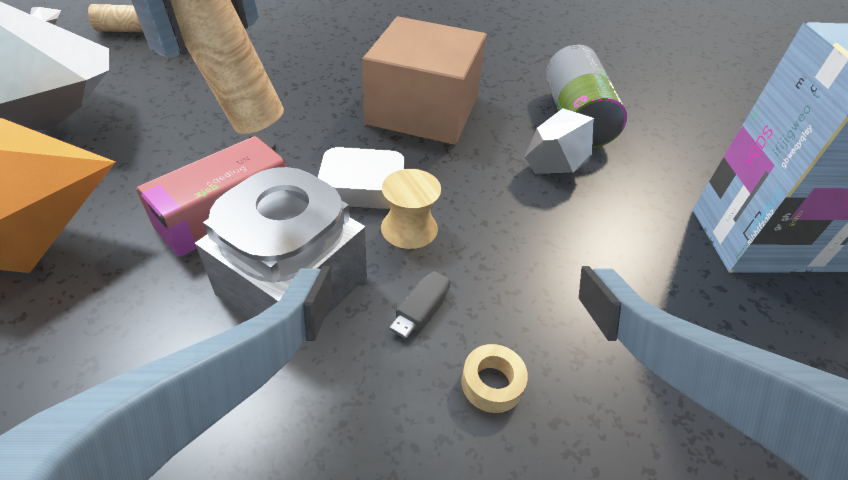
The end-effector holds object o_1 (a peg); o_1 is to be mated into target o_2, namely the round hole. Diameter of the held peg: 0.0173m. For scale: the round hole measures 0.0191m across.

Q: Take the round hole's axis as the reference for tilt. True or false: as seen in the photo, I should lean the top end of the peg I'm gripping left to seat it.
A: False

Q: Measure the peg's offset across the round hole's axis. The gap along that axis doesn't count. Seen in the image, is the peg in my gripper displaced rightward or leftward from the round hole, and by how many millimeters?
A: Leftward, 2.3 mm

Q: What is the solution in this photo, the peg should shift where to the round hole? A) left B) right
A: B

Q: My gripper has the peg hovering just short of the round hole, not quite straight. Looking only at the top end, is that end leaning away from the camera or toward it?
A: Away from the camera.

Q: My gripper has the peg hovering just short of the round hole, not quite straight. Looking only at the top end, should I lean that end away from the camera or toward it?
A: Toward the camera.

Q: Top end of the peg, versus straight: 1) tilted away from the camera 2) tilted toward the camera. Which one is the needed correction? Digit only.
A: 2

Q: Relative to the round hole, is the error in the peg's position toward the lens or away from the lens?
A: Away from the lens

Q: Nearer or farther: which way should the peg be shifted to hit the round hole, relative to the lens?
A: Nearer
